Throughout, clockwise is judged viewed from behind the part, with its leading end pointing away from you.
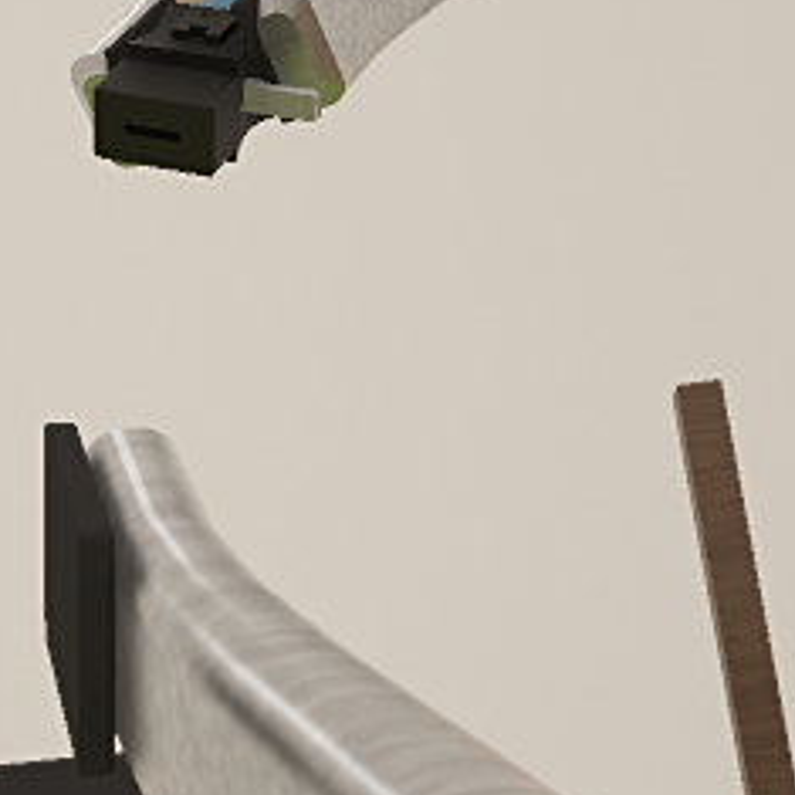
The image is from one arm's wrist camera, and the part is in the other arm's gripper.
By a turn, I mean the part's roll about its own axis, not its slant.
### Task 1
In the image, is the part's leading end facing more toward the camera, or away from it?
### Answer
Toward

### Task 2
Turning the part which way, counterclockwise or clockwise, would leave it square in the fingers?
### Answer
Clockwise
